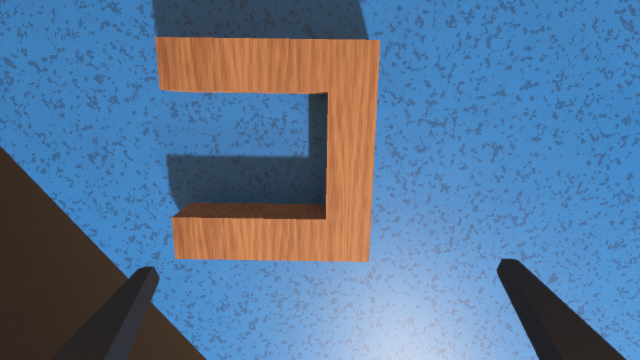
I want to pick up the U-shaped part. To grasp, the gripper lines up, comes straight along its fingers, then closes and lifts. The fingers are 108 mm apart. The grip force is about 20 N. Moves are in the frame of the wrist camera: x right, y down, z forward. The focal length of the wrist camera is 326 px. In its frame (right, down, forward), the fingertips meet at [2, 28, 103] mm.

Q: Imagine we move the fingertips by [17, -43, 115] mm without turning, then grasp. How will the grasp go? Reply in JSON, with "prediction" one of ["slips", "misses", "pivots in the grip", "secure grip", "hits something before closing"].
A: {"prediction": "secure grip"}
